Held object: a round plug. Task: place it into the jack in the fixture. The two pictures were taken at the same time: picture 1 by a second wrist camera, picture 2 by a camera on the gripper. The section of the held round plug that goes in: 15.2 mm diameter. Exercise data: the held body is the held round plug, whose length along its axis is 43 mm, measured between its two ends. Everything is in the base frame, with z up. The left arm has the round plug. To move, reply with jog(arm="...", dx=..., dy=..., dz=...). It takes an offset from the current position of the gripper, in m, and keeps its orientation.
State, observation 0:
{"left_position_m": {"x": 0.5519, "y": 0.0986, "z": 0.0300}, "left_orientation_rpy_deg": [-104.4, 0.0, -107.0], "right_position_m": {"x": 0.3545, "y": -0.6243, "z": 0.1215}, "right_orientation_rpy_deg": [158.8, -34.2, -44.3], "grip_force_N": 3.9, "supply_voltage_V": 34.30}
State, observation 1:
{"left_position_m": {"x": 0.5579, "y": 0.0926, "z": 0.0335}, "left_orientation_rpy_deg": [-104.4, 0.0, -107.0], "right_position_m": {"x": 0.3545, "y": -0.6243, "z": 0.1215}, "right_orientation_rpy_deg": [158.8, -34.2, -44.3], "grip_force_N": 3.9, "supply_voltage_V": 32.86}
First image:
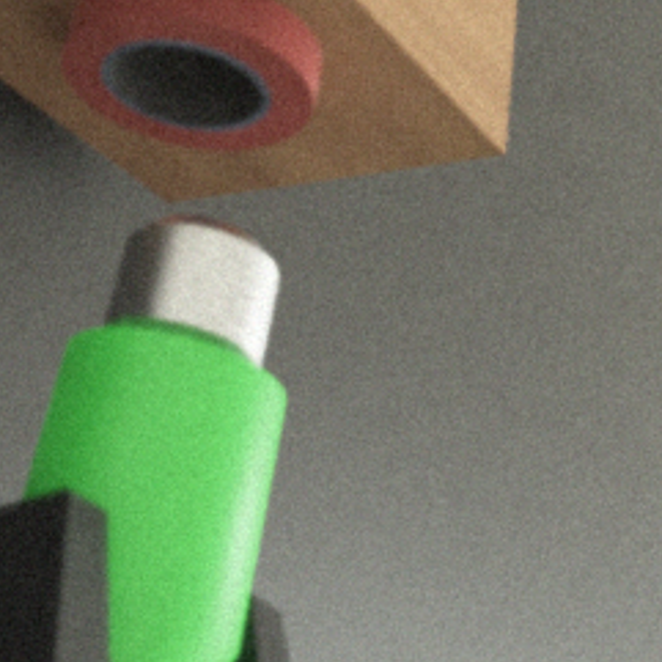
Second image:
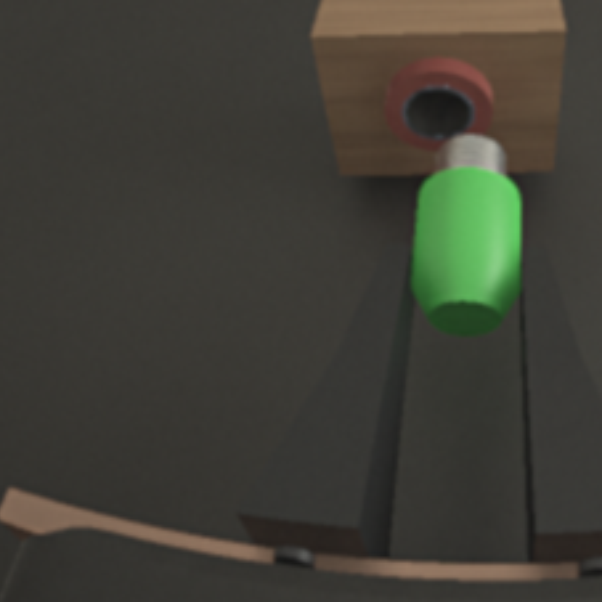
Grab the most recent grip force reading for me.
3.9 N

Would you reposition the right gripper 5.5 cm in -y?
jog(arm="right", dx=0.0000, dy=-0.0550, dz=0.0000)
